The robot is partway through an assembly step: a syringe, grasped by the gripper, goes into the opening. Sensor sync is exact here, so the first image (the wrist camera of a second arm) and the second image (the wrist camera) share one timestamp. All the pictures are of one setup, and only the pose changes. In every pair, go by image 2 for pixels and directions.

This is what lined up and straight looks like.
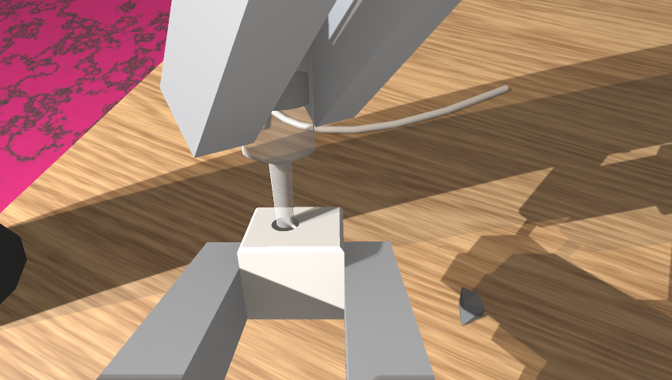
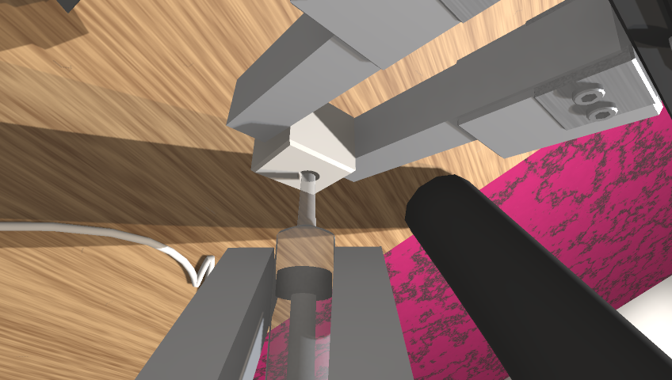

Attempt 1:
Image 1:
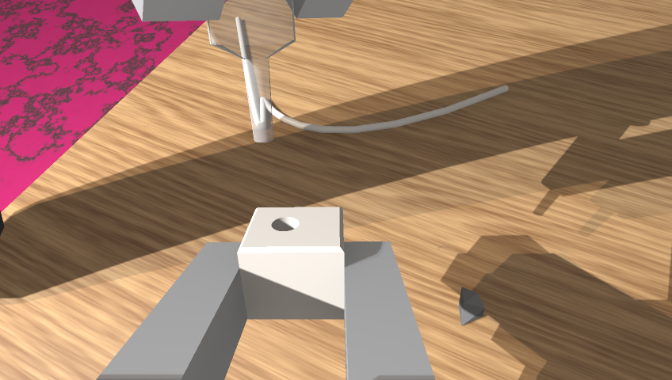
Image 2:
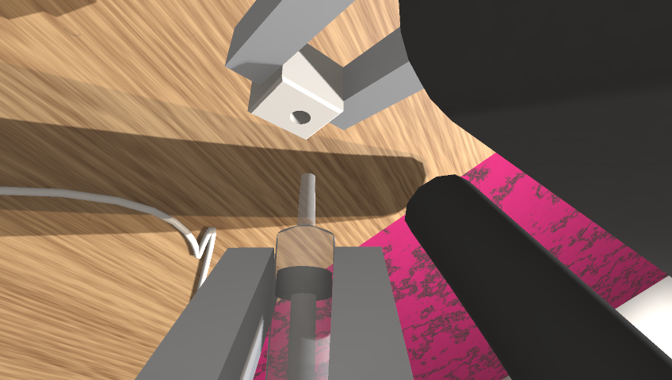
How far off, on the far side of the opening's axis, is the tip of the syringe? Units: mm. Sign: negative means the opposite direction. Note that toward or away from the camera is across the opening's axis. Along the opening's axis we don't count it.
0.1
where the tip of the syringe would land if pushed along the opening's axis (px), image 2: (310, 118)

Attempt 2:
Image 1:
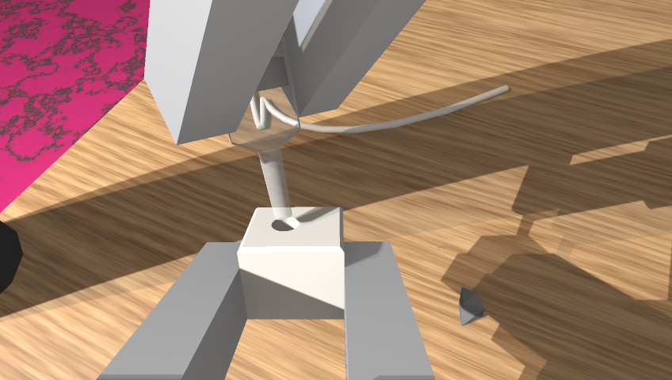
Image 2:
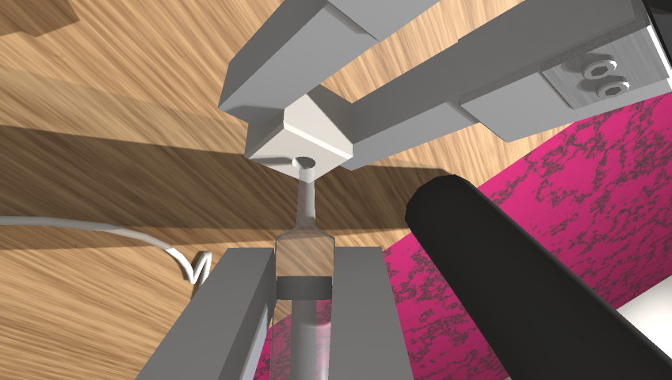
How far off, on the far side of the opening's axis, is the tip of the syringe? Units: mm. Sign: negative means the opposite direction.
-1.3
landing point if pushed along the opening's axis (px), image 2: (307, 160)

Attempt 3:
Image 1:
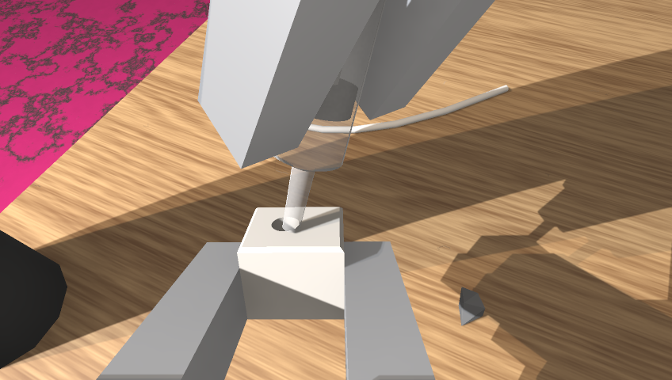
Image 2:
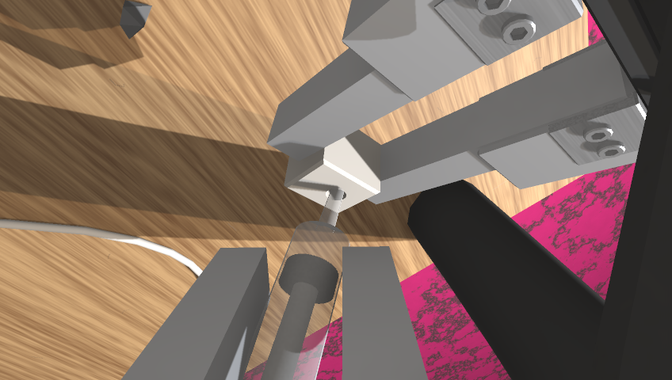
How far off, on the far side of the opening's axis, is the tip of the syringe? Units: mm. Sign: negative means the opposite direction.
-3.5
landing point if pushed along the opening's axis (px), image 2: (337, 189)
